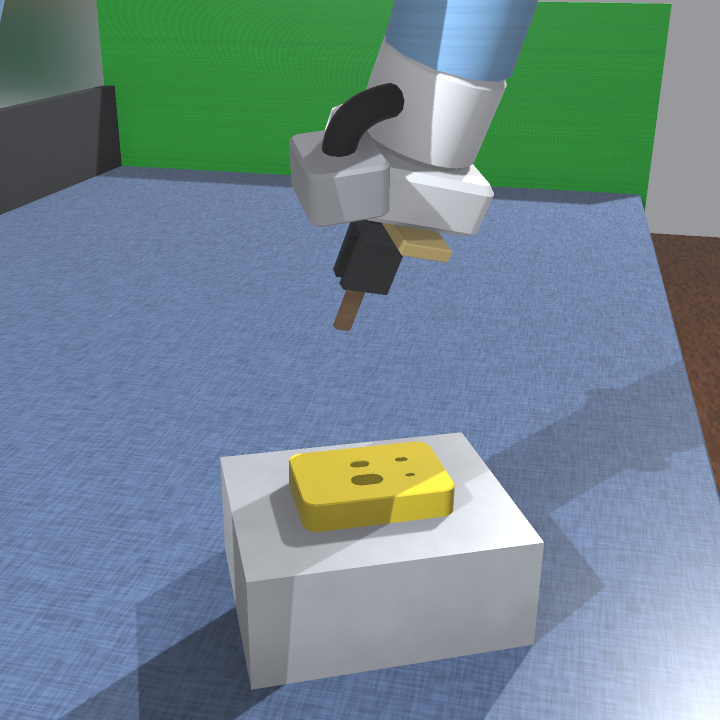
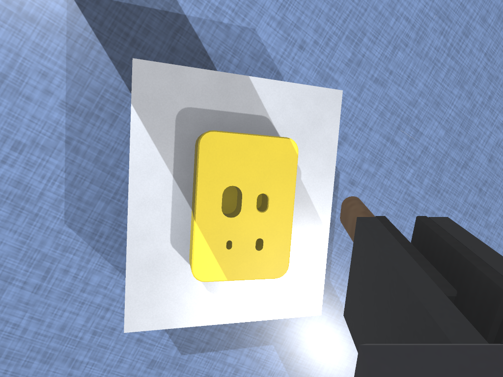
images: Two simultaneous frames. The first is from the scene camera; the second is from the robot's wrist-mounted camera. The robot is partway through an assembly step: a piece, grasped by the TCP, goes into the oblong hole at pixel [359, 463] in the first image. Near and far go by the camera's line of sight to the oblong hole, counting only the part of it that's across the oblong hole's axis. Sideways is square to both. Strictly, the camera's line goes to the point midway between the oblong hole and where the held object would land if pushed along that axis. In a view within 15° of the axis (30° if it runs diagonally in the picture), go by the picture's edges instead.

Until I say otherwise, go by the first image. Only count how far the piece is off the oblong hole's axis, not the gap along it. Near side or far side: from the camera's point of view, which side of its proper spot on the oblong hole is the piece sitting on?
Near side

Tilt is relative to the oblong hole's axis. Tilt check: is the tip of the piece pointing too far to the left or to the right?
left

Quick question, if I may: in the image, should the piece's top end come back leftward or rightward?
It should come back 18° leftward.

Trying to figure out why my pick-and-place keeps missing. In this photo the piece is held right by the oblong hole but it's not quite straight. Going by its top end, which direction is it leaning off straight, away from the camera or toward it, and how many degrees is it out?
Toward the camera, 11°

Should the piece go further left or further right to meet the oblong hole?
right

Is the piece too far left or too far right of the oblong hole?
left

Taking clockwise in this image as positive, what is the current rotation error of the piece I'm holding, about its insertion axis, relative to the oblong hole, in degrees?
-6°
